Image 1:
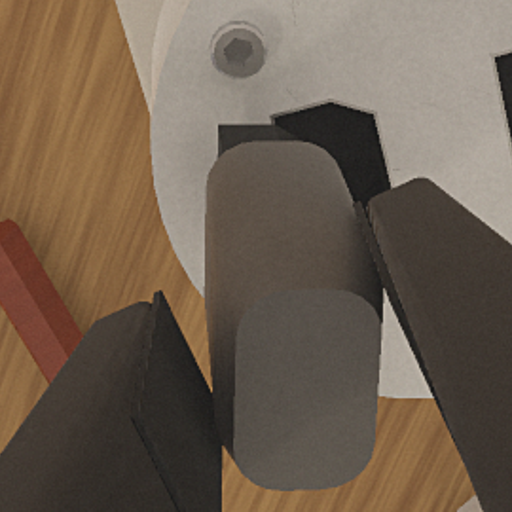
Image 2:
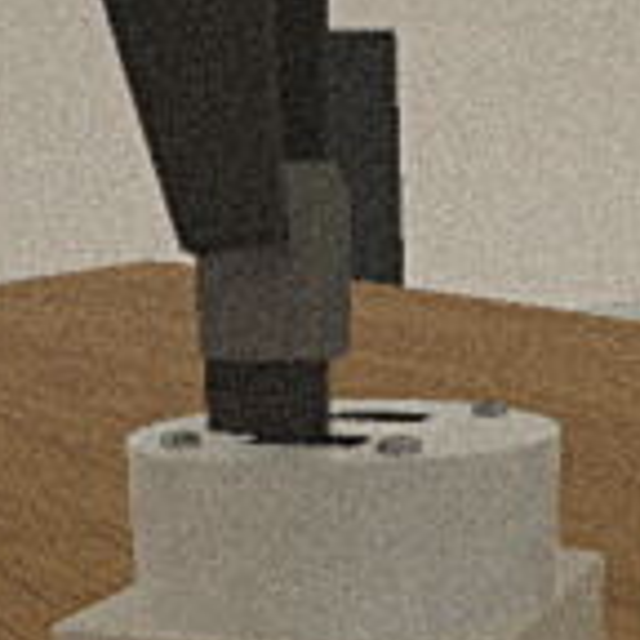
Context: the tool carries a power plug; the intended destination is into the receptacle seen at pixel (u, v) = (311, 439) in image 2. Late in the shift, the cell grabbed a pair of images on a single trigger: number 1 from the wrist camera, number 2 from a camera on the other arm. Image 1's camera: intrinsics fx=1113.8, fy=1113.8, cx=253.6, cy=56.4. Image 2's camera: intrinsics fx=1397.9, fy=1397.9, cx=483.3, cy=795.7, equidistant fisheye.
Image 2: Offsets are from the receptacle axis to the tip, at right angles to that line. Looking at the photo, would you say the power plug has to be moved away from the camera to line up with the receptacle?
Yes
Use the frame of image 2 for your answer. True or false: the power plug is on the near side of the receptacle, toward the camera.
True
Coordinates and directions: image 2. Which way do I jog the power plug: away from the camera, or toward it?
away
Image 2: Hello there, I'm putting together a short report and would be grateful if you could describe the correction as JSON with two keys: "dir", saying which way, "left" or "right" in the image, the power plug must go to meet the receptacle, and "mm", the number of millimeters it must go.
{"dir": "right", "mm": 6}
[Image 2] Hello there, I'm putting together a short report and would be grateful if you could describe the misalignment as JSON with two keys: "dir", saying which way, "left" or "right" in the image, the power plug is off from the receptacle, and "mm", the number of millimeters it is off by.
{"dir": "left", "mm": 6}
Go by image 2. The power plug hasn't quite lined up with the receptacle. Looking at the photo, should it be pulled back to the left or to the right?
It should be pulled back to the right.
